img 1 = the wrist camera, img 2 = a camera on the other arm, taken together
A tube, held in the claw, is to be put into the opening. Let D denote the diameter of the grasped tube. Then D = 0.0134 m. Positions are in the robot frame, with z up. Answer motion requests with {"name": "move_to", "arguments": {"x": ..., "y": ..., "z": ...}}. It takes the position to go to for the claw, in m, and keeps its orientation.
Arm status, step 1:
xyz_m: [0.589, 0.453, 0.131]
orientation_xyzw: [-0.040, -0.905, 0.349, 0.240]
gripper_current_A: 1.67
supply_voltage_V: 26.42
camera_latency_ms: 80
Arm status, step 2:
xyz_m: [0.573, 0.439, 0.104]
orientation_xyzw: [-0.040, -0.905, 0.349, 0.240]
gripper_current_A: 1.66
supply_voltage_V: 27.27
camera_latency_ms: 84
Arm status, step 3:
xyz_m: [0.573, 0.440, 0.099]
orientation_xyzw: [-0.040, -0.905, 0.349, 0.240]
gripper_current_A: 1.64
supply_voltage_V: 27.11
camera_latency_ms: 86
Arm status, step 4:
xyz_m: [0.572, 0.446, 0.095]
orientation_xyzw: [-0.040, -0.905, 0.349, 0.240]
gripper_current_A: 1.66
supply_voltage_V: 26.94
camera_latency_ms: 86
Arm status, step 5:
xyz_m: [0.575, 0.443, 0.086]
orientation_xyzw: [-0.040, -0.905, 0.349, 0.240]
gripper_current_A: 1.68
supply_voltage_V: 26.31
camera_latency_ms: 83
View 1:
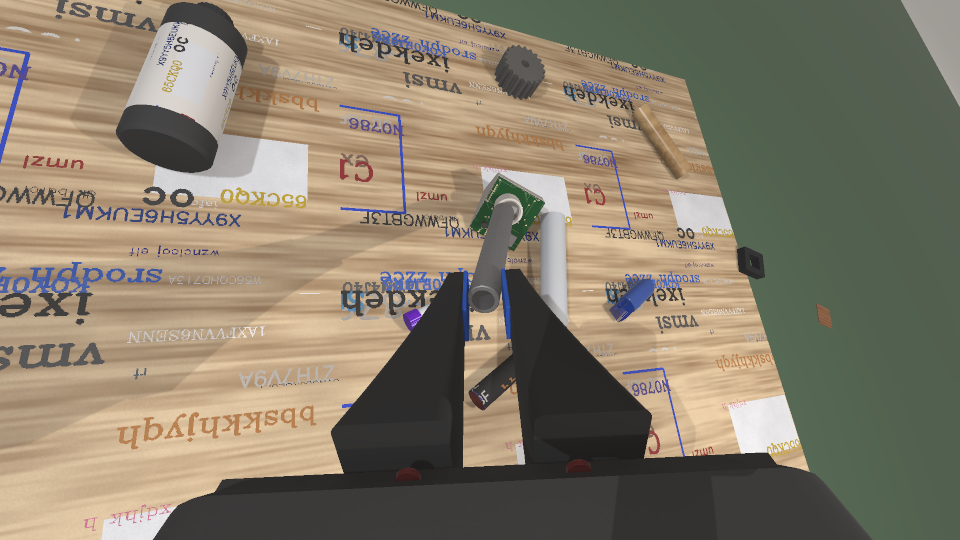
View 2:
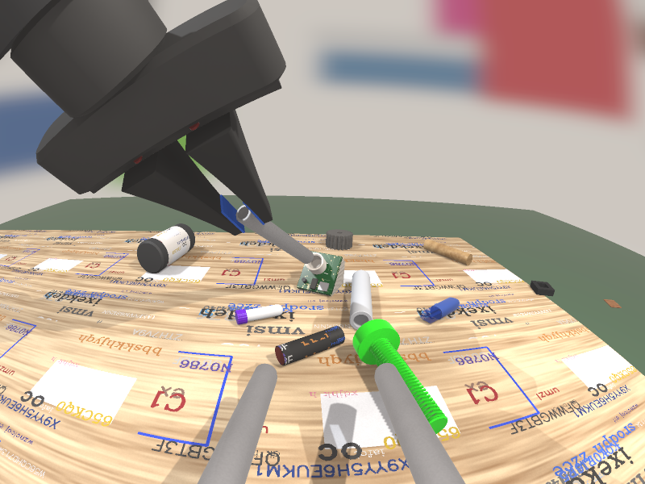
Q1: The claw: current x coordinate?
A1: 0.575
